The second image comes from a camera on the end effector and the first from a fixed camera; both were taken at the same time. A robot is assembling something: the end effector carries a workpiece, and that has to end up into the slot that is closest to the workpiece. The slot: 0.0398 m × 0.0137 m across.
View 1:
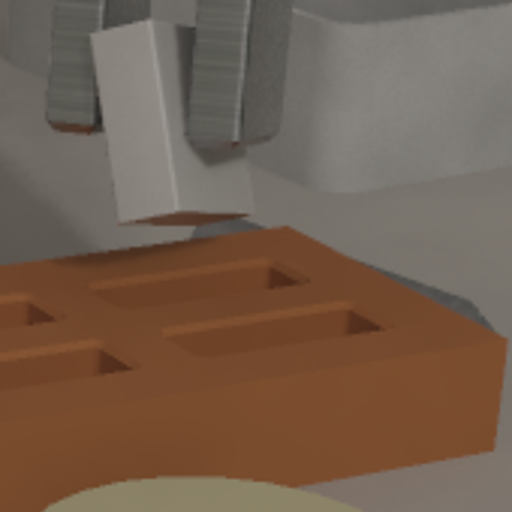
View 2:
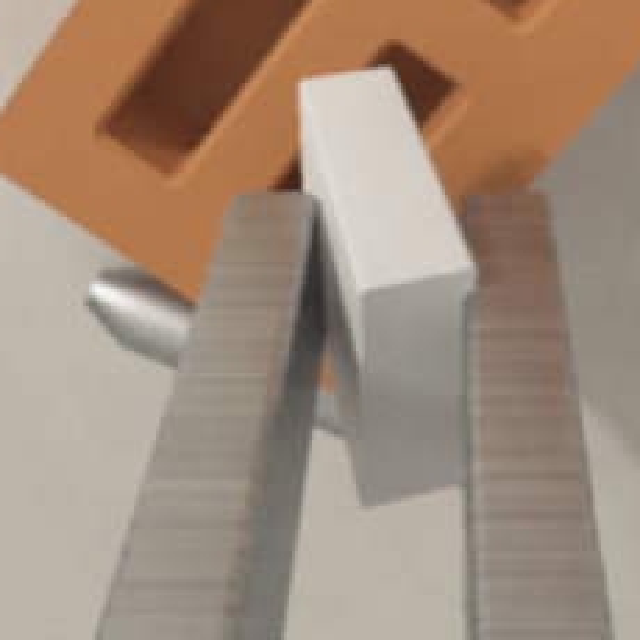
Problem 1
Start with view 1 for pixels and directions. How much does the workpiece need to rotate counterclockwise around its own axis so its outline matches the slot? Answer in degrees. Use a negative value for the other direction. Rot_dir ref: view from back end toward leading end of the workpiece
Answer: -37
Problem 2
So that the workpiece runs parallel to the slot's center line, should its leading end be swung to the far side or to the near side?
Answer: Far side
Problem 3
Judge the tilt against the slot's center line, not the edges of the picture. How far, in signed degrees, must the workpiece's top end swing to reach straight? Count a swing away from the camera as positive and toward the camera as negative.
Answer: -22°
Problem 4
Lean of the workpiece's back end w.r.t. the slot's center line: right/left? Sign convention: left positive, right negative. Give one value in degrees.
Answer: +13
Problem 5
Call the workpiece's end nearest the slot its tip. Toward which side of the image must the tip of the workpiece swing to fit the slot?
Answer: Left
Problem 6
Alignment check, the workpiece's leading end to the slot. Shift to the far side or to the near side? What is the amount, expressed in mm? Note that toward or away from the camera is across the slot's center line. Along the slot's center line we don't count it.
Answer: Far side, 3.4 mm
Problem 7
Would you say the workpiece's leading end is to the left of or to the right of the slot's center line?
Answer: Left
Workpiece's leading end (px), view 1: (188, 219)
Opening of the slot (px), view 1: (198, 283)
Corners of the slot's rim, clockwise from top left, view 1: (87, 285), (267, 259), (308, 280), (124, 308)
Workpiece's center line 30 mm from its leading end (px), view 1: (164, 58)
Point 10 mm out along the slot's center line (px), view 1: (202, 232)
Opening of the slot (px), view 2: (351, 166)
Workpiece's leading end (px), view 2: (347, 183)
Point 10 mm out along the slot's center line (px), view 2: (342, 198)
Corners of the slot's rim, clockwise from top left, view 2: (393, 42), (467, 96), (313, 280), (241, 232)
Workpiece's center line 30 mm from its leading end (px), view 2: (404, 364)
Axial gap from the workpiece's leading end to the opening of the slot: 13.4 mm
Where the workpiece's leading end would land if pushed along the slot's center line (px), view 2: (359, 141)
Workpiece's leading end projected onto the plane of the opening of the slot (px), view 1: (183, 288)
